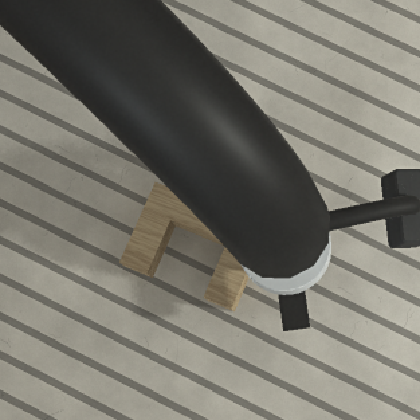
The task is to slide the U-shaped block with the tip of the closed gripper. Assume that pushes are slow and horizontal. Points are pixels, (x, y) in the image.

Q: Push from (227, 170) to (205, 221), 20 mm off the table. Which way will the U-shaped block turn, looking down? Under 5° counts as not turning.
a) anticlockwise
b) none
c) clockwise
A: b
